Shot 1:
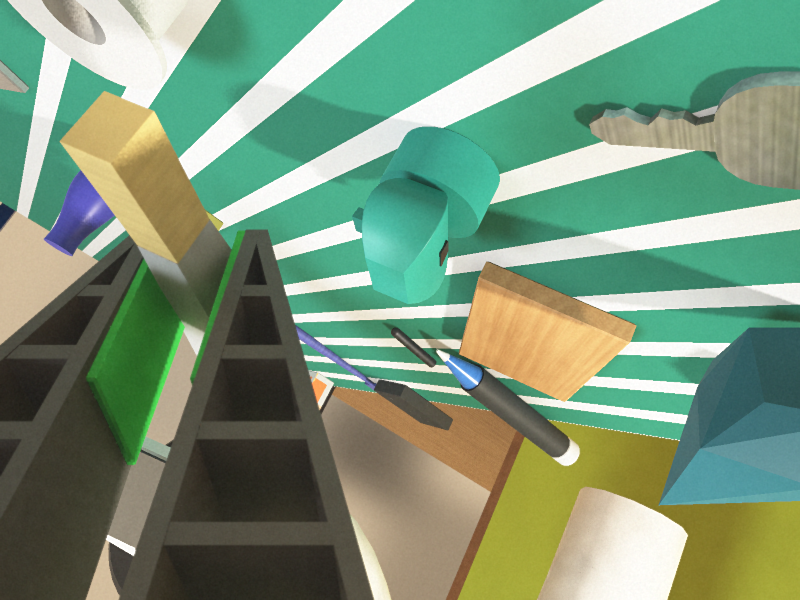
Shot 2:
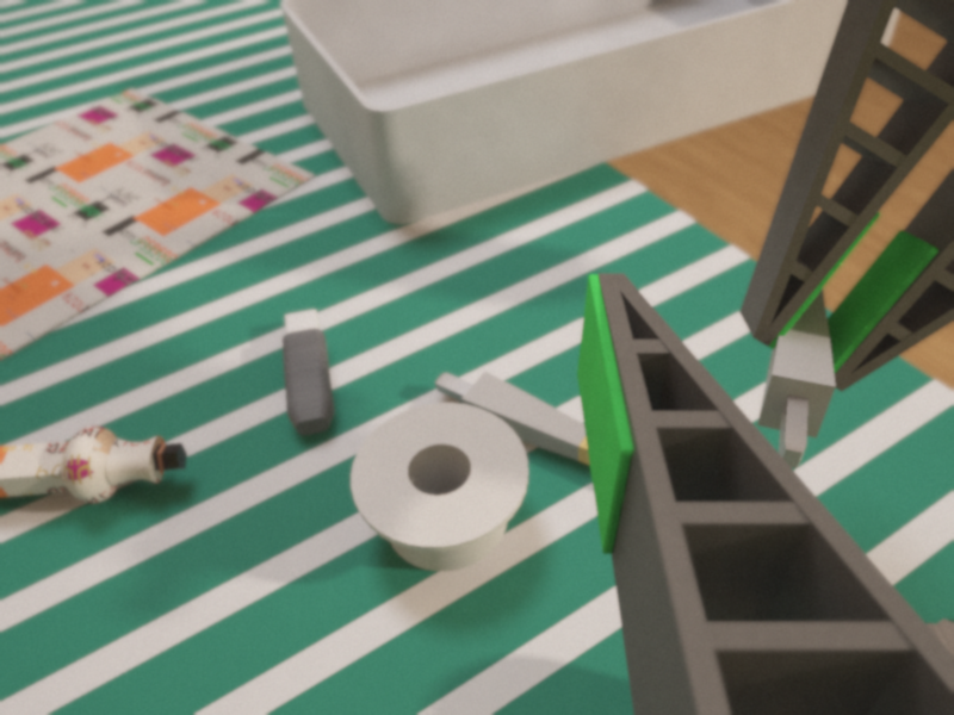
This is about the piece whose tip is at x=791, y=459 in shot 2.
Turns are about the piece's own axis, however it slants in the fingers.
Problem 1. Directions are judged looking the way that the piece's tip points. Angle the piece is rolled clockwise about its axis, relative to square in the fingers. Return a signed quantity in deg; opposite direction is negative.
26
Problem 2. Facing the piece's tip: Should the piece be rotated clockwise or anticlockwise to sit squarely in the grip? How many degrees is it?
26° clockwise
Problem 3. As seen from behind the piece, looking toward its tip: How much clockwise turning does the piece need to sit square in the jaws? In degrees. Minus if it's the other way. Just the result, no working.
-26
